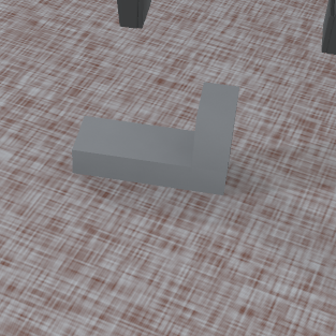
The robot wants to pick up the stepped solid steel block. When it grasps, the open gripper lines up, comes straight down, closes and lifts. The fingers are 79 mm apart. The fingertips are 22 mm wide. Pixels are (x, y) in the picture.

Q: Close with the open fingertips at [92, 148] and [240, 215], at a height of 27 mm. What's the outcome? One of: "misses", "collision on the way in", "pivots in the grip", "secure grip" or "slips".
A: misses
